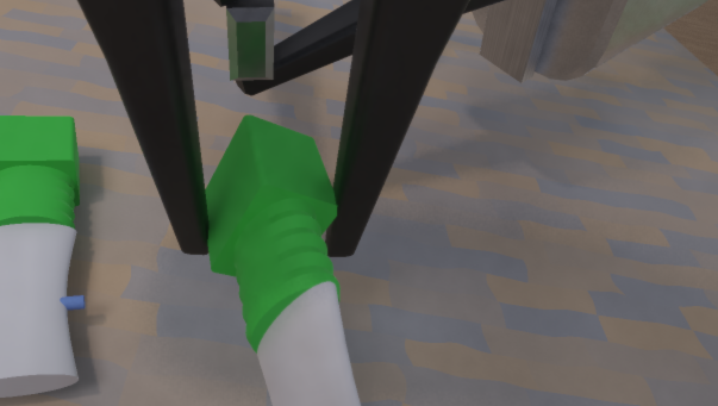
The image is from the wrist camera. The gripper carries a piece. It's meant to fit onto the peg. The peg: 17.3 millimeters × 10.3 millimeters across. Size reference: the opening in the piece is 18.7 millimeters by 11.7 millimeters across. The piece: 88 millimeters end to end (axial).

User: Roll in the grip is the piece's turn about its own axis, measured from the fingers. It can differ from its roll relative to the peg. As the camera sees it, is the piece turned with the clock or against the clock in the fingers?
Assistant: with
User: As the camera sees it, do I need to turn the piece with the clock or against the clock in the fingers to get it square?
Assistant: against
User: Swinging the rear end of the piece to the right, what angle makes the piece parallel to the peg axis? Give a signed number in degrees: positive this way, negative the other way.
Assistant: -7
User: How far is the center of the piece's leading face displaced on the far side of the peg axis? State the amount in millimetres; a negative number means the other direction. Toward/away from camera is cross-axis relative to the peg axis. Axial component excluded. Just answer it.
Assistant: 15.7
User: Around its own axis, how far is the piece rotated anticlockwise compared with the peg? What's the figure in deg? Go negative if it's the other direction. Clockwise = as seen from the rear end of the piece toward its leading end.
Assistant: -28
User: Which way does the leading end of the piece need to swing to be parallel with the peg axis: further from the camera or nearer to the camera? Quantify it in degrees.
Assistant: Nearer, 4 degrees
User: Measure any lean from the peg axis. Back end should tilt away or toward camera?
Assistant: away
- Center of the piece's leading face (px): (256, 169)
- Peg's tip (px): (251, 50)
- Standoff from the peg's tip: 21.4 mm
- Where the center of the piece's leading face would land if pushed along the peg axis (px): (252, 110)
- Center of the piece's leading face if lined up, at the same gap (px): (255, 110)
